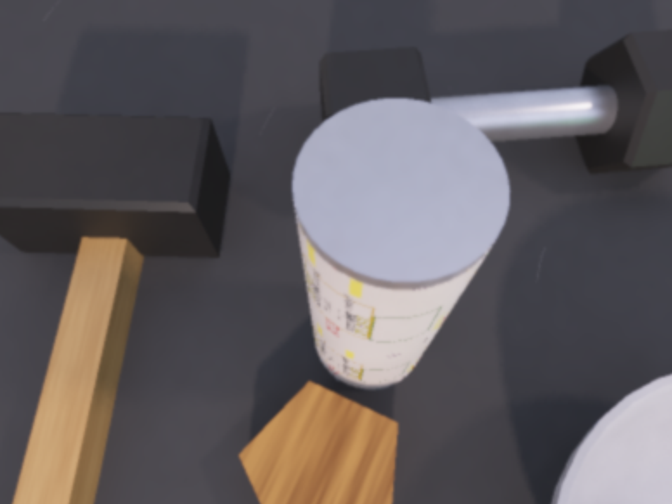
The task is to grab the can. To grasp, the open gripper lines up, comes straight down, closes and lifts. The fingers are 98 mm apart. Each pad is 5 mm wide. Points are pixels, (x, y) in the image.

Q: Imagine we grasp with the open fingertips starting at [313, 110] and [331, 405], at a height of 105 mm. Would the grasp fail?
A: Yes
